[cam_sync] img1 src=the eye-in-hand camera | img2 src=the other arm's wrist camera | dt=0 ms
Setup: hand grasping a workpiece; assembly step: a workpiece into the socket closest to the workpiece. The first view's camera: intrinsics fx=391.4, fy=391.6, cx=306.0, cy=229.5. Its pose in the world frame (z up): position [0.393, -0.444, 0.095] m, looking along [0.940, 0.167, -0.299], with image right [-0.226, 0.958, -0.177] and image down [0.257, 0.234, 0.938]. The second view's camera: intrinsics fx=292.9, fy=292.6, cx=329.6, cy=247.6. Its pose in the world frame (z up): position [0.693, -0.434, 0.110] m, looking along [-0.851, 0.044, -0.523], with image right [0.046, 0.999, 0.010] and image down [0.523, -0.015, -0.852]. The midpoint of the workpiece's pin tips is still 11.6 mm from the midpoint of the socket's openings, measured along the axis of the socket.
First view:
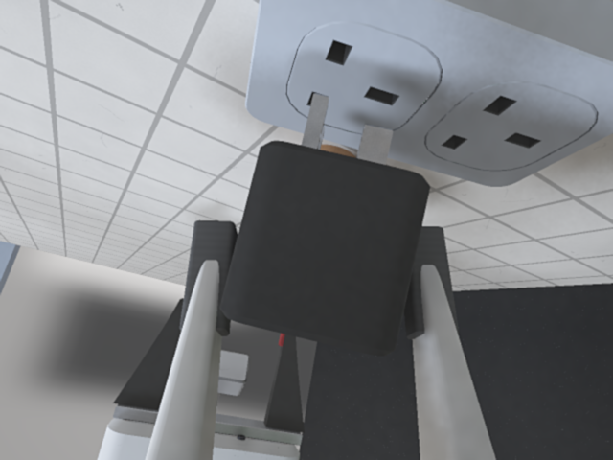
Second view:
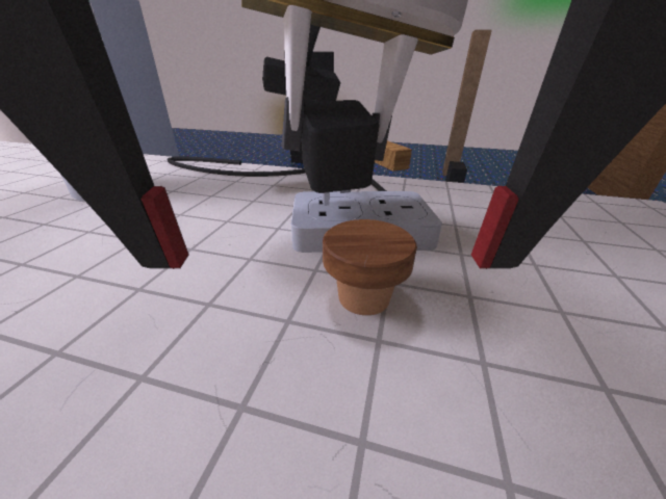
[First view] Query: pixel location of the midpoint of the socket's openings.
(357, 88)

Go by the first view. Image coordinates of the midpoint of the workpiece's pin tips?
(352, 122)

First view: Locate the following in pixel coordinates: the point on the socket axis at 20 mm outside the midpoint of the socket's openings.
(347, 148)

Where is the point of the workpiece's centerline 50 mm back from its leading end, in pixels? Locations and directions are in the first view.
(311, 295)

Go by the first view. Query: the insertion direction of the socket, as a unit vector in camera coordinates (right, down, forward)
[0.18, -0.94, 0.30]

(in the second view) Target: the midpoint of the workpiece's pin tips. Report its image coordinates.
(335, 193)

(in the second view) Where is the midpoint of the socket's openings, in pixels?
(334, 207)

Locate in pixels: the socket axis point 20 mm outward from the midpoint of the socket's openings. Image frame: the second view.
(335, 182)

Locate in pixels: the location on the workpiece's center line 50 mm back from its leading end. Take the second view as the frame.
(337, 125)

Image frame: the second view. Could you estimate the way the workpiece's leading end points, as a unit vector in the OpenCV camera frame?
[-0.01, 0.71, 0.71]

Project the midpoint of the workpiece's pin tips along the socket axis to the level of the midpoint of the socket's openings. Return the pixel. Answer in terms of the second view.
(334, 207)

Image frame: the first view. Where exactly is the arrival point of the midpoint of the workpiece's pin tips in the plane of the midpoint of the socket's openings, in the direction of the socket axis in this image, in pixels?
(358, 88)

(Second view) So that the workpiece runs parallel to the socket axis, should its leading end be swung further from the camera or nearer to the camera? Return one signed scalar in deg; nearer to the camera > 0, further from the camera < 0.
13

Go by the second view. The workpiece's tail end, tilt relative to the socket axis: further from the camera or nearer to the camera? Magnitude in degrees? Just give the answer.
nearer, 13°

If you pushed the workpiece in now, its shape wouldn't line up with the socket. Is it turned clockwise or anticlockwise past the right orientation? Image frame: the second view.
It's turned anticlockwise past it.

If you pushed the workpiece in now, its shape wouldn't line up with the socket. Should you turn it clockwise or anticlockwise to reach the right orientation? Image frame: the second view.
Turn it clockwise.

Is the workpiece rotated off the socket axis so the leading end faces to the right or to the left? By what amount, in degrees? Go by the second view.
0°

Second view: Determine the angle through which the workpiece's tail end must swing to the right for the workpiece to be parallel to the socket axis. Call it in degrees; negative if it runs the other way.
0
